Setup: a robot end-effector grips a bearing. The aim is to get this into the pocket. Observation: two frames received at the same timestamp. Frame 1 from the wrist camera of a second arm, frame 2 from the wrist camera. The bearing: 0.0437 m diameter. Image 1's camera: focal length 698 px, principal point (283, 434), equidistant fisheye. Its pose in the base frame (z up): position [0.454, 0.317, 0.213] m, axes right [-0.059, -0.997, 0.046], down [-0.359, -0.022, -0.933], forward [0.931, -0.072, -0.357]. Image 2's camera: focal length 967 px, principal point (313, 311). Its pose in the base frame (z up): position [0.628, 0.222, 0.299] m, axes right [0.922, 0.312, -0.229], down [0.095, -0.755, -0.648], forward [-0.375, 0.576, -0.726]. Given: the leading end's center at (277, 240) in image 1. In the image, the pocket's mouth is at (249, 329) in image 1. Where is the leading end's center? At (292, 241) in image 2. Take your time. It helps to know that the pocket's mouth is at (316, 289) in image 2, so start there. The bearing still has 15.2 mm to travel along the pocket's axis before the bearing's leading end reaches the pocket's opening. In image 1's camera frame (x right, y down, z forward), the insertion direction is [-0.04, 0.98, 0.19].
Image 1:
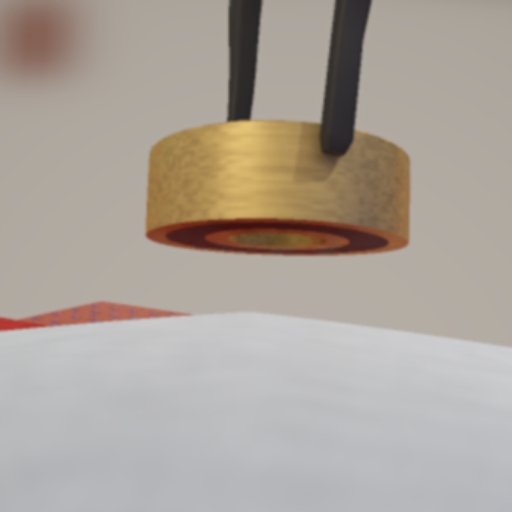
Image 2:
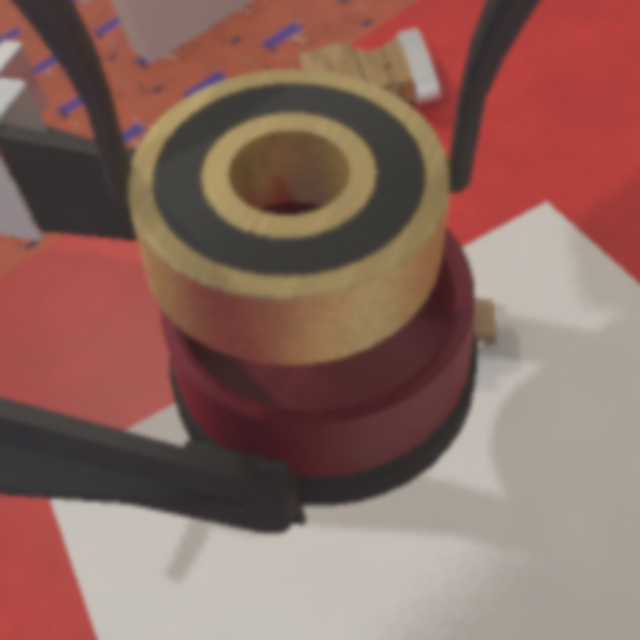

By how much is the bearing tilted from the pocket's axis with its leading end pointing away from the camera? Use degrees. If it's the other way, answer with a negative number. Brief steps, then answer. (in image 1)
If it were straight, the bearing would be seen about 95° from end-on
It's seen about 98° from end-on
Its rear end leans 98 - 95 = 3° away from the camera, so its leading end points toward the camera
=> -3
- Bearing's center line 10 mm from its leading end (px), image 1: (279, 182)
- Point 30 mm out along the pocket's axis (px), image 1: (255, 154)
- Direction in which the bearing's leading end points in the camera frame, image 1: [-0.03, 0.99, 0.14]
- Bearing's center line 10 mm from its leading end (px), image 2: (290, 193)
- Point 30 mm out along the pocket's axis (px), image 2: (302, 149)
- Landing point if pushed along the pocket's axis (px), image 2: (300, 306)
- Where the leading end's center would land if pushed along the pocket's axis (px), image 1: (273, 330)
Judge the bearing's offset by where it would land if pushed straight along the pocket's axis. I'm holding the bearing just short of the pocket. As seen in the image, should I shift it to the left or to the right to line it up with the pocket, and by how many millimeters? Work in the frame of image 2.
To the right, 2.9 mm
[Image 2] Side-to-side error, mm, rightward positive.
-2.9 mm
